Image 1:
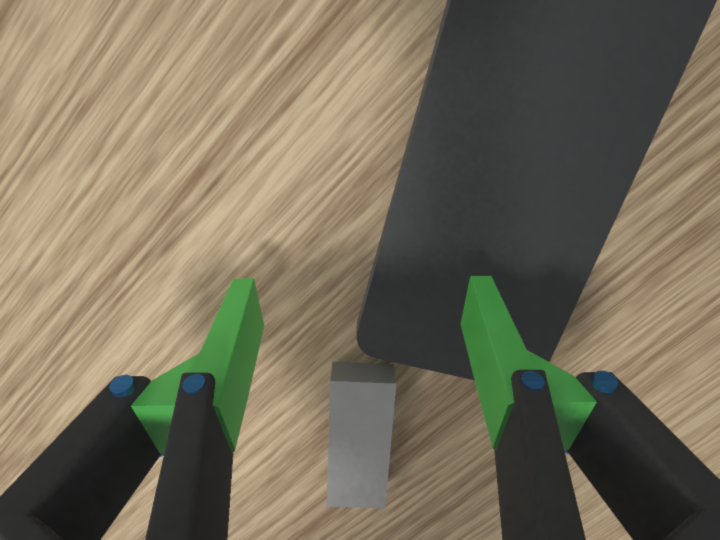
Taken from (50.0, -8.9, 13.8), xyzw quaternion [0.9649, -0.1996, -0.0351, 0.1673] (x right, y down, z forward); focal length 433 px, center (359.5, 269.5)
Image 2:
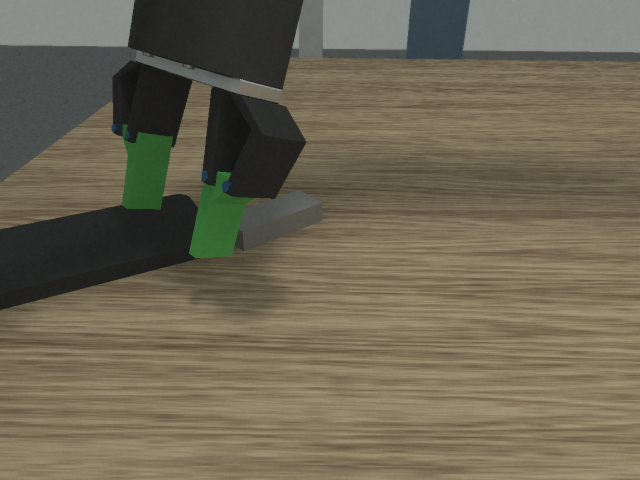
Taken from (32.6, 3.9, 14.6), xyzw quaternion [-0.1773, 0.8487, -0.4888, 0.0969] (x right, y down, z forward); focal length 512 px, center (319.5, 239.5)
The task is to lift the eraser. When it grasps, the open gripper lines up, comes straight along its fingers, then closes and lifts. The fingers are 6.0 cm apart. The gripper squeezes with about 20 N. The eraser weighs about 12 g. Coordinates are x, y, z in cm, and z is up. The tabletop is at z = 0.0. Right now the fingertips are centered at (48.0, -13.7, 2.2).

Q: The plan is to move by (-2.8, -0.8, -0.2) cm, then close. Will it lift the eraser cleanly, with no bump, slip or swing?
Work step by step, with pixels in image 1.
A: Open fingertips: (194, 354) and (387, 352)
Their height above the table: 2.0 cm
Way in: clear.
Between the pads: nothing. They close 1.3 cm to the side of it.
Answer: No.
